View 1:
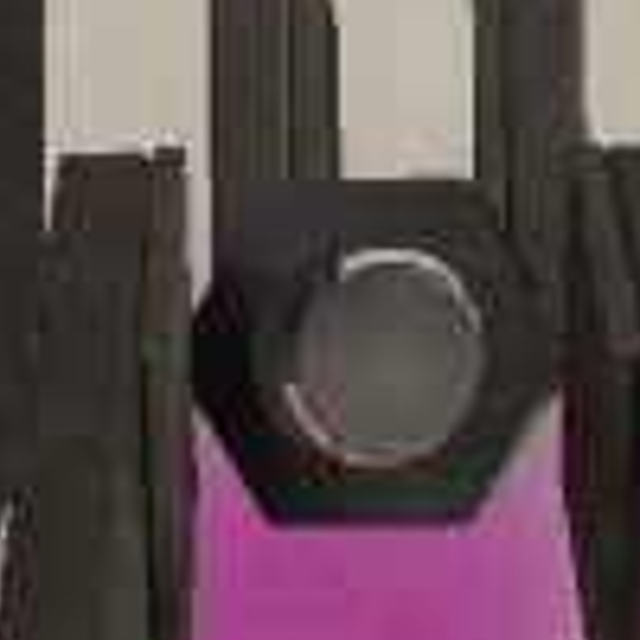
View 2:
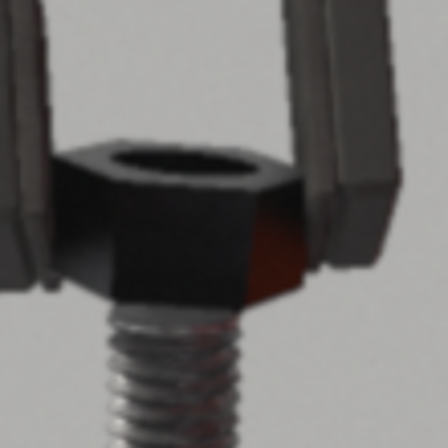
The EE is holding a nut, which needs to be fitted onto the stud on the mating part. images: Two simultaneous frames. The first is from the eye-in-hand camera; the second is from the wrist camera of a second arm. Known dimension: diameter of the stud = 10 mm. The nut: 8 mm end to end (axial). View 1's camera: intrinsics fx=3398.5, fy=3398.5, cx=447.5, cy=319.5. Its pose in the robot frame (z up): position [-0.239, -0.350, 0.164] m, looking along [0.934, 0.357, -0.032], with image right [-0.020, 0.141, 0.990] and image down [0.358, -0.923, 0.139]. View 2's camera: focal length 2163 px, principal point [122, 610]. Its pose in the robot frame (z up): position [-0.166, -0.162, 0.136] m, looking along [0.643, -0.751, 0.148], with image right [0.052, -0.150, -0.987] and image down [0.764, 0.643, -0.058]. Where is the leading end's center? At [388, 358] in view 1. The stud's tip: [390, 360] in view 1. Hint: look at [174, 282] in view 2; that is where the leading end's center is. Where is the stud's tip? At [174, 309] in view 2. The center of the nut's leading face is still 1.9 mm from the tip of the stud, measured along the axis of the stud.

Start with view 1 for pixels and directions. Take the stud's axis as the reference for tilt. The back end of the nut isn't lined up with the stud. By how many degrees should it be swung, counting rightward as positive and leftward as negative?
+4°

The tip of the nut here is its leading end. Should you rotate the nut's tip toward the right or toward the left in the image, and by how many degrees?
Toward the left, 4°
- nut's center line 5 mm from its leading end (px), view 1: [376, 355]
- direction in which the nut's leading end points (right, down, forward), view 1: [0.10, 0.04, 0.99]
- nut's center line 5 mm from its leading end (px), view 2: [180, 212]
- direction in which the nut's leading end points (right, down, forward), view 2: [-0.07, 0.93, 0.37]
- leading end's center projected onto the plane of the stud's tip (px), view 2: [174, 309]
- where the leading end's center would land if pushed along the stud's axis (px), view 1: [390, 359]
